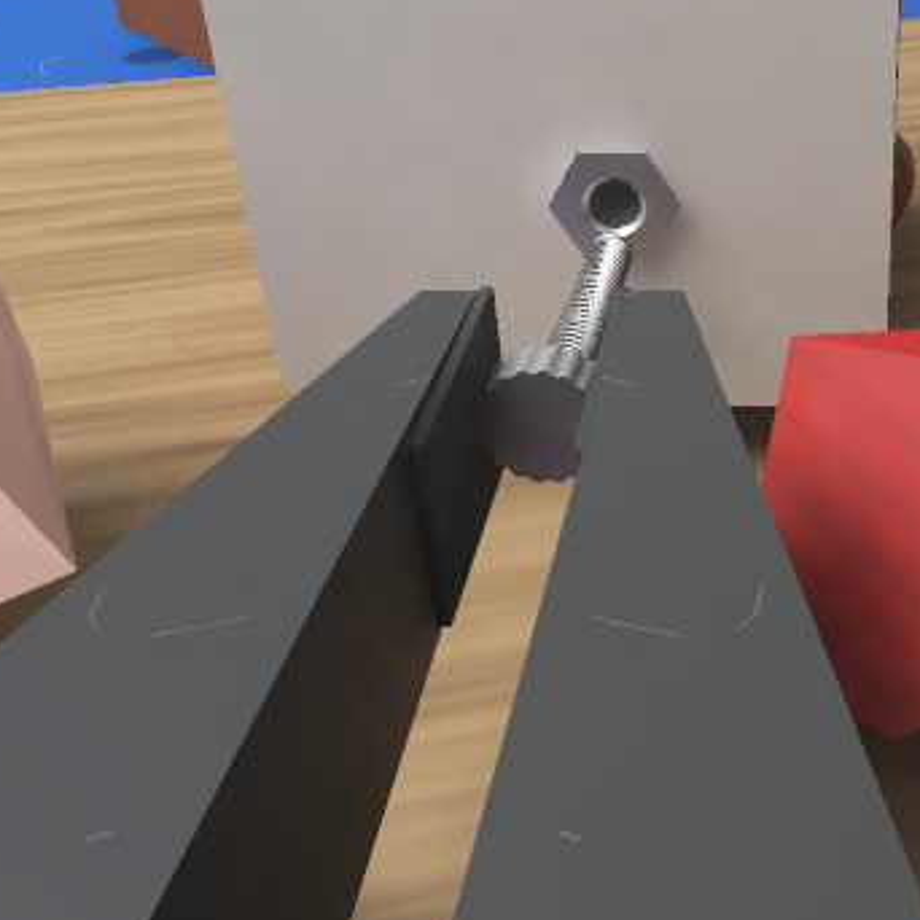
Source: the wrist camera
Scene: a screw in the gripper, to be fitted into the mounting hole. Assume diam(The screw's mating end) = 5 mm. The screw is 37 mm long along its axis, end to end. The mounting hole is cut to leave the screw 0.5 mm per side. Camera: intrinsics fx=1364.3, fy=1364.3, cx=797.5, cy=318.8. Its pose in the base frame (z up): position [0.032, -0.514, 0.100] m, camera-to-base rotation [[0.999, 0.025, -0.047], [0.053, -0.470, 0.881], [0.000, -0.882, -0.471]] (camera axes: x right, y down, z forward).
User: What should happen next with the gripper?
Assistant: Swing the screw's rear end 3° to the right, pivoting on its tip. Shift the screw 0.0013 m to the left and 0.0038 m toward the viewer. Then guide it straight in.
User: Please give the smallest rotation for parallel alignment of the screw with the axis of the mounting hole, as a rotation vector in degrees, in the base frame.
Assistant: [0, 0, 3]
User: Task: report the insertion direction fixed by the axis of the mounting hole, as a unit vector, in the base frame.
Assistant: [-0.05, 1.00, 0.00]
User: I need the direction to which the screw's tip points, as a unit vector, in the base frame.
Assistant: [0.00, 1.00, 0.00]
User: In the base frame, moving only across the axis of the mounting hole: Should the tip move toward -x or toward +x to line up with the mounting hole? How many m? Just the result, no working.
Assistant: 0.0000 m
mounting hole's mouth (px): (614, 207)
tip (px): (612, 252)
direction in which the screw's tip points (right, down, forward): [0.05, -0.47, 0.88]
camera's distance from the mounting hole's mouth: 15.7 cm
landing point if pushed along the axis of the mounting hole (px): (616, 239)
